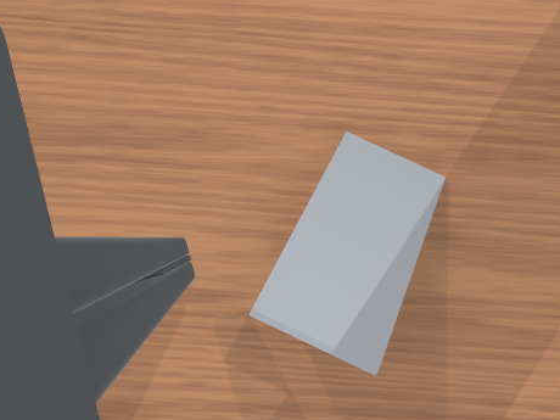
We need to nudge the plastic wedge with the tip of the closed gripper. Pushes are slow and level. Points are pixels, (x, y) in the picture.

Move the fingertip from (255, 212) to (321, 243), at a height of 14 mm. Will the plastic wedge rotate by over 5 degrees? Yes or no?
No
